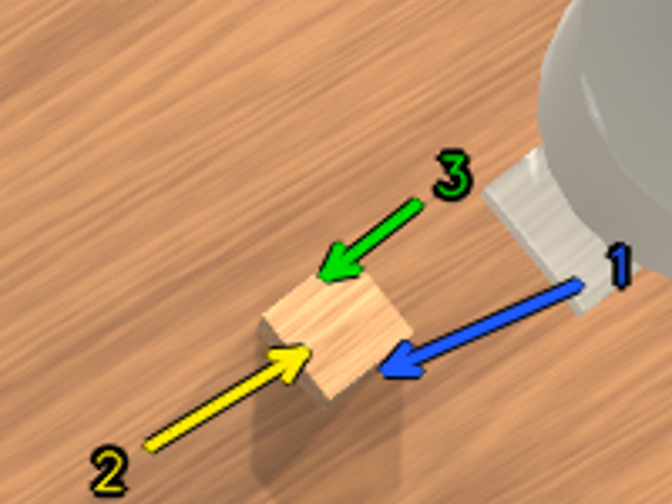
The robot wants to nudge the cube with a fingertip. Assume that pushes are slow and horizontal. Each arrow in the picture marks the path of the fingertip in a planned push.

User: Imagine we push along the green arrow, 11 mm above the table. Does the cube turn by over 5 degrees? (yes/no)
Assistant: yes
